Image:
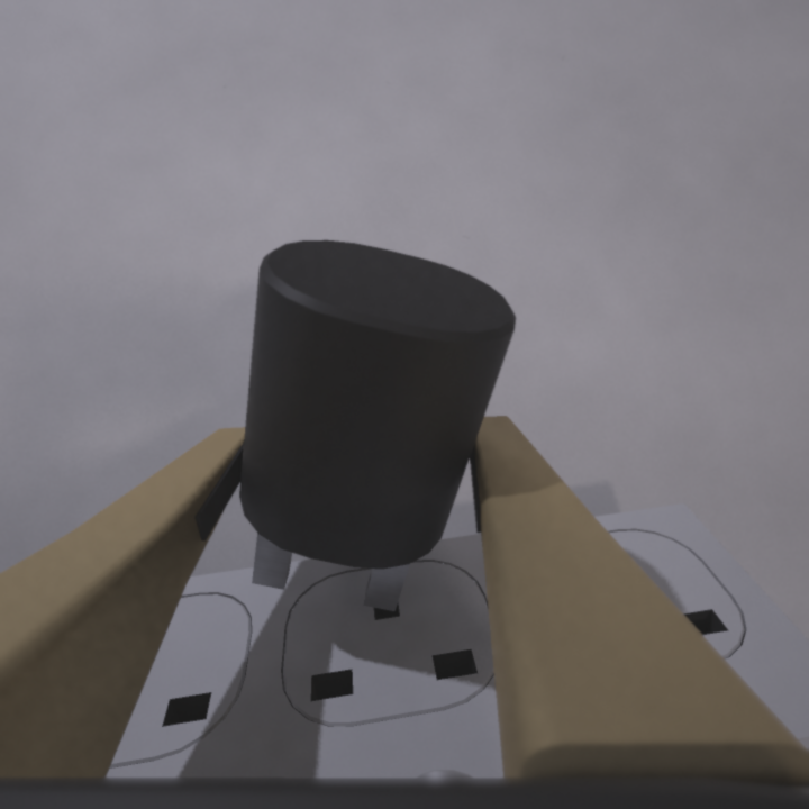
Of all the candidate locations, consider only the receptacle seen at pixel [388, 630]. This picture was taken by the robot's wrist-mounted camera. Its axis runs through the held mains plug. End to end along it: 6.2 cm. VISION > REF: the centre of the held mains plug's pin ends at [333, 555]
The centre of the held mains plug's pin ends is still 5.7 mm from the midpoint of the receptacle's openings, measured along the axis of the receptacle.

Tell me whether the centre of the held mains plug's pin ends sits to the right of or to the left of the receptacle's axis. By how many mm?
8.4 mm left
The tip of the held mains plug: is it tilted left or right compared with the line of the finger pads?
left
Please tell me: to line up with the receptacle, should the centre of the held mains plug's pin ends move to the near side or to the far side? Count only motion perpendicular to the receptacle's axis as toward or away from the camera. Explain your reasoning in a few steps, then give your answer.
Tip at [333, 555], receptacle at [388, 630]
Gap along the axis ≈ 5.7 mm
Pushed straight in, it lands at [337, 575]
Its miss has a component of 64.8 px to the far side
Scale that way ≈ 3.74 px/mm
Offset = 64.8 / 3.74 = 17.3 mm
=> near side
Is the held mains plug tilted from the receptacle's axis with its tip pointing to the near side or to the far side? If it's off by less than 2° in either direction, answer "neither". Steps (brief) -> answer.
If it were straight, the held mains plug would be seen about 48° from end-on
It's seen about 43° from end-on
Its back end leans 48 - 43 = 5° to the near side, so its tip points to the far side
=> far side
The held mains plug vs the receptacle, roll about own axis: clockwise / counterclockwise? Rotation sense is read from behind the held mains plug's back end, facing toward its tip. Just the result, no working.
clockwise
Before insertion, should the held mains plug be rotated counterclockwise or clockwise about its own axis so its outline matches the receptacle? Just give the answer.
counterclockwise
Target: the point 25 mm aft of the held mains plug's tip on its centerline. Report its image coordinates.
[353, 464]
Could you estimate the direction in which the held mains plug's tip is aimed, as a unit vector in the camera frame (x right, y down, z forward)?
[-0.22, 0.83, 0.50]
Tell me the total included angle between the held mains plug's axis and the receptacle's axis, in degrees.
17
